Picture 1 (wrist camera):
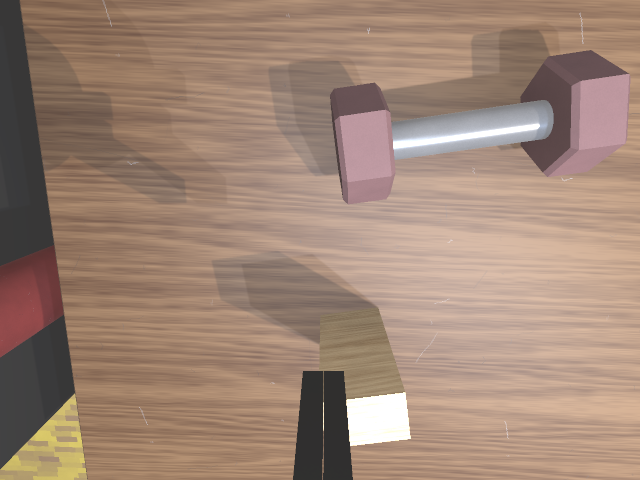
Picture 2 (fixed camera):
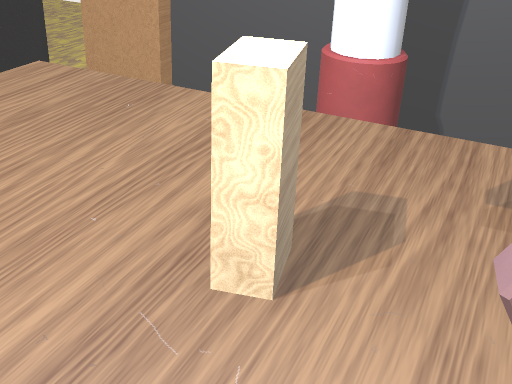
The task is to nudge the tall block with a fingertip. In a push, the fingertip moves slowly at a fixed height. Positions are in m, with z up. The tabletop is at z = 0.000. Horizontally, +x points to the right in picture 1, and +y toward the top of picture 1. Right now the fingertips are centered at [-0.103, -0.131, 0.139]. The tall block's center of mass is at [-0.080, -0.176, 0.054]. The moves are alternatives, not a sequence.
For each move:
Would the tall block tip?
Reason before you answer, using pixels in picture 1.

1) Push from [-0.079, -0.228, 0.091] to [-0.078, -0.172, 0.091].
Center of mass: [356, 365]
Path: [361, 471] to [365, 394]
The push is 0.091 m up, and the edge of the base is 0.015 m past the center of mass.
Tipping takes table friction over about 0.2, and most tables have more.
Answer: Yes.

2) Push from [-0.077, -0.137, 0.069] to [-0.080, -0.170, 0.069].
Center of mass: [356, 365]
Path: [365, 324] to [359, 370]
The push is 0.069 m up, and the edge of the base is 0.016 m past the center of mass.
Tipping takes table friction over about 0.2, and most tables have more.
Answer: Yes.
